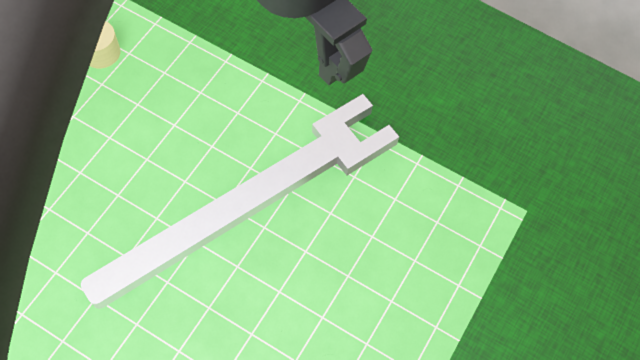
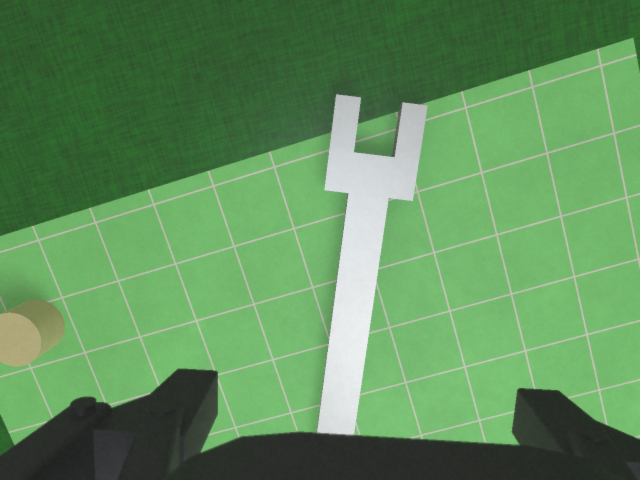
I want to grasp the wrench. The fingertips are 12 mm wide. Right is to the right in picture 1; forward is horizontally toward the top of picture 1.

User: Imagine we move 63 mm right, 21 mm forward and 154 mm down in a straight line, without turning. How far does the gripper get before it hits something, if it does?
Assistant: All the way
